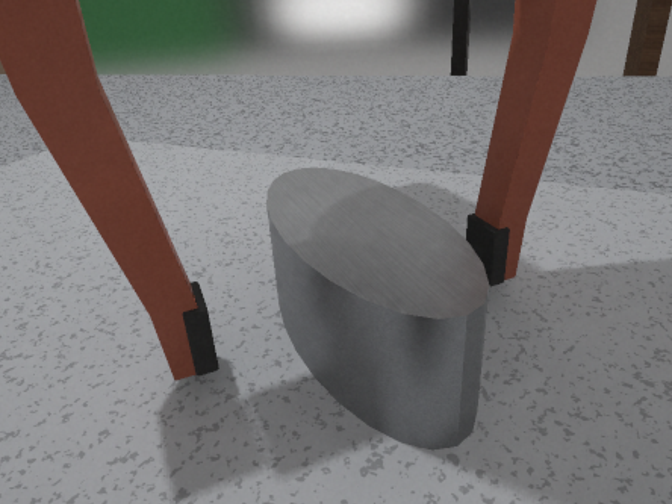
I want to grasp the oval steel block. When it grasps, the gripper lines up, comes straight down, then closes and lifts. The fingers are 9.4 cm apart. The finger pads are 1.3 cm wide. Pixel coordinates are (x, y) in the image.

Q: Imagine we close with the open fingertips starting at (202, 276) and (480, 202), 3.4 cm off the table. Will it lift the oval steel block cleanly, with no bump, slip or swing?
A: Yes
